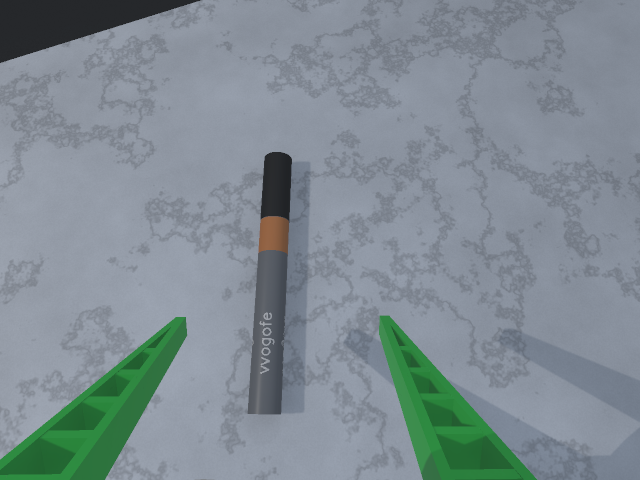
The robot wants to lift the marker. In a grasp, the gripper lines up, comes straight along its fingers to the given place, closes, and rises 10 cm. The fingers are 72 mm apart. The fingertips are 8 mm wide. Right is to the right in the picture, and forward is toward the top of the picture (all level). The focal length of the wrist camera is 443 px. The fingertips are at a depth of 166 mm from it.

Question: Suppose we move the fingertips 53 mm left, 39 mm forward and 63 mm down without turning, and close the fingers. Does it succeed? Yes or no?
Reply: No

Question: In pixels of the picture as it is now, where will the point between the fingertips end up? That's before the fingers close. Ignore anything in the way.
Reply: (194, 273)
